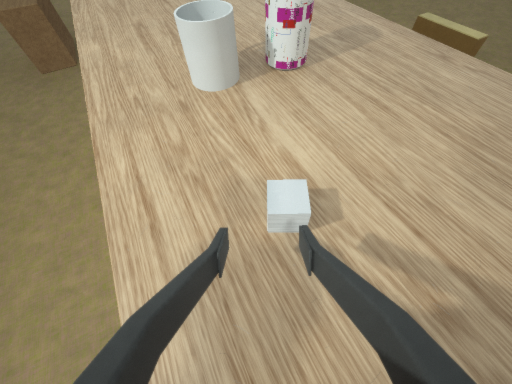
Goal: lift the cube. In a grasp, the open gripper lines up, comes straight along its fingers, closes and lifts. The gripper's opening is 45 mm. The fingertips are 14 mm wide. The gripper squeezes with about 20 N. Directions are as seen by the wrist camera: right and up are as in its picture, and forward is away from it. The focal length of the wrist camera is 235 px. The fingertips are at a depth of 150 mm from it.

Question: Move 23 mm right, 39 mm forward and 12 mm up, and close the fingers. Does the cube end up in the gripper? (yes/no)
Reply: yes

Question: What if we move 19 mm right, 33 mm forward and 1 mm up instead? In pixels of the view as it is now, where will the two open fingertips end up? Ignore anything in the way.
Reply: (257, 227) and (314, 226)

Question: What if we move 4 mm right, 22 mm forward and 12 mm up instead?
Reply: (237, 215) and (298, 213)

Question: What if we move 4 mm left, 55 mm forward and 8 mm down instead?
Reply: (231, 234) and (283, 233)

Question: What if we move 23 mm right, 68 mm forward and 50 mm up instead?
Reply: (262, 170) and (310, 168)

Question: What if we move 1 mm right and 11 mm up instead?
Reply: (229, 220) and (299, 218)

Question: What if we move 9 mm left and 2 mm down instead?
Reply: (213, 240) and (284, 238)

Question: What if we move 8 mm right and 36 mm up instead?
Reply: (241, 181) and (311, 179)

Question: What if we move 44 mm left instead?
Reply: (159, 237) and (229, 235)
